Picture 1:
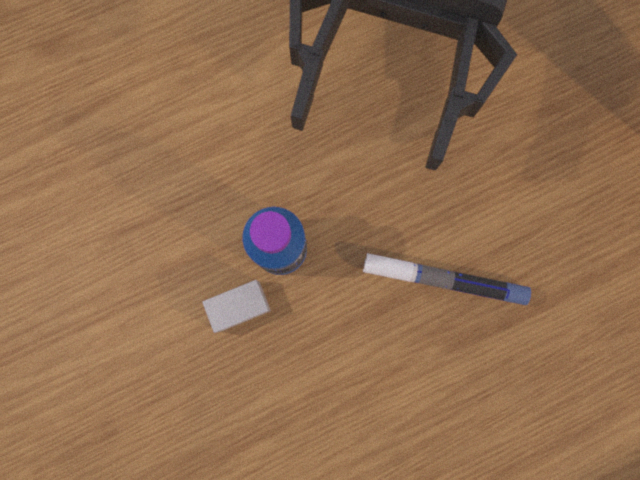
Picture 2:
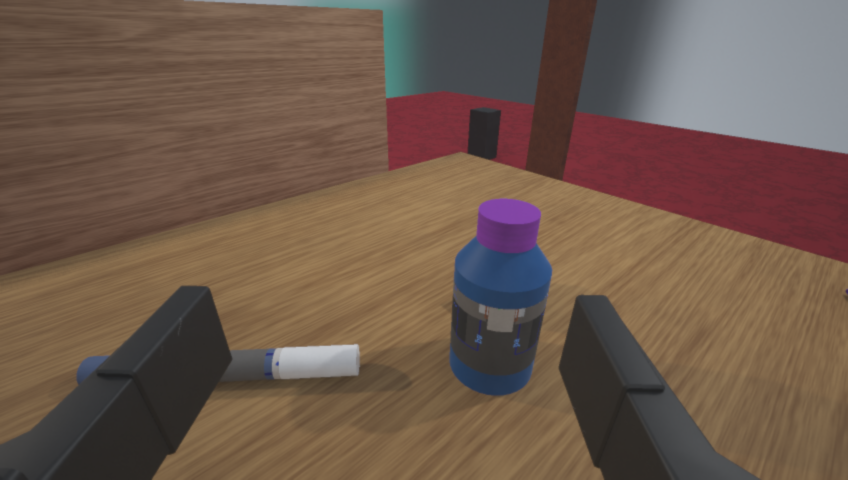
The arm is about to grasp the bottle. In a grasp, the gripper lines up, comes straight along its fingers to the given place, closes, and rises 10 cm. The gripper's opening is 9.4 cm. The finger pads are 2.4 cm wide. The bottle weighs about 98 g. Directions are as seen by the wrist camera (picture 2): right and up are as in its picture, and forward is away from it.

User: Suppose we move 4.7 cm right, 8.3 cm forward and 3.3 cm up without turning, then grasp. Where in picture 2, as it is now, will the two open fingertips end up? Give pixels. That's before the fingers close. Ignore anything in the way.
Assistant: (407, 219) and (599, 223)

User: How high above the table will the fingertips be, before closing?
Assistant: 8.5 cm

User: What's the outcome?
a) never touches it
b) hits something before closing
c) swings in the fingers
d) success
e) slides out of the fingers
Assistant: d

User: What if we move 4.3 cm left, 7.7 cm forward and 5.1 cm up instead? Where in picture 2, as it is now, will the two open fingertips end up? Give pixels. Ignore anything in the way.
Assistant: (218, 181) and (415, 185)

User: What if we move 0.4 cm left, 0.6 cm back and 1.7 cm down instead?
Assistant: (192, 396) and (557, 407)

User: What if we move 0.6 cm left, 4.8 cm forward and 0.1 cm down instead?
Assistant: (269, 300) and (504, 306)

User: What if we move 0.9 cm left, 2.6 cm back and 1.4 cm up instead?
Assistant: (111, 283) and (568, 294)

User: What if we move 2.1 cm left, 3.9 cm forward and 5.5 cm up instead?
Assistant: (222, 155) and (471, 159)

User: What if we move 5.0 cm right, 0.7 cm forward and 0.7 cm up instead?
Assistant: (403, 296) and (727, 304)

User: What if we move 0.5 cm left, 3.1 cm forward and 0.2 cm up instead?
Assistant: (256, 300) and (520, 306)
